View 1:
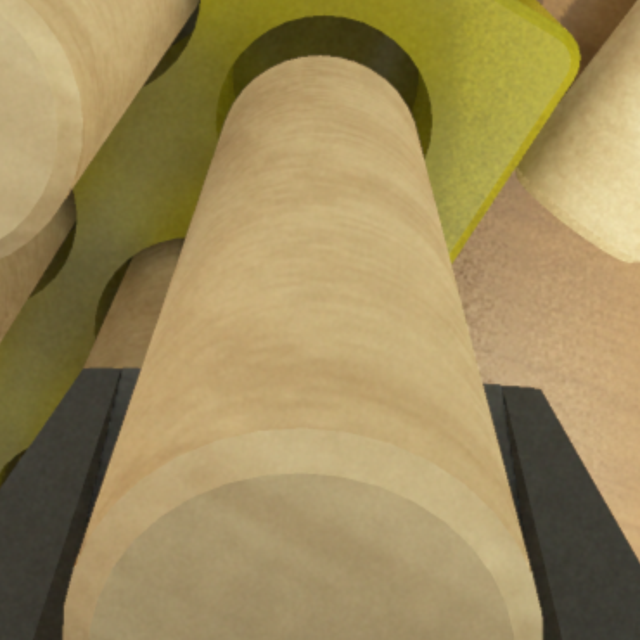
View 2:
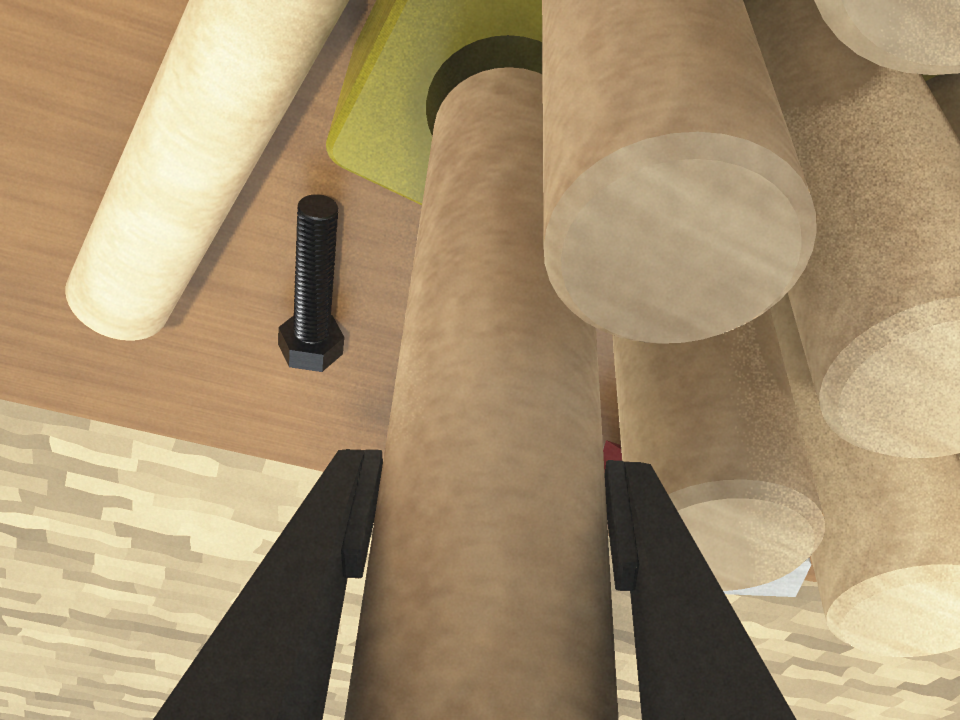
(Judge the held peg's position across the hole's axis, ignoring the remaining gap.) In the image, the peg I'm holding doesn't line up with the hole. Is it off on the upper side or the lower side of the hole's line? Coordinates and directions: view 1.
lower

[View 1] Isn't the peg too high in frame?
No
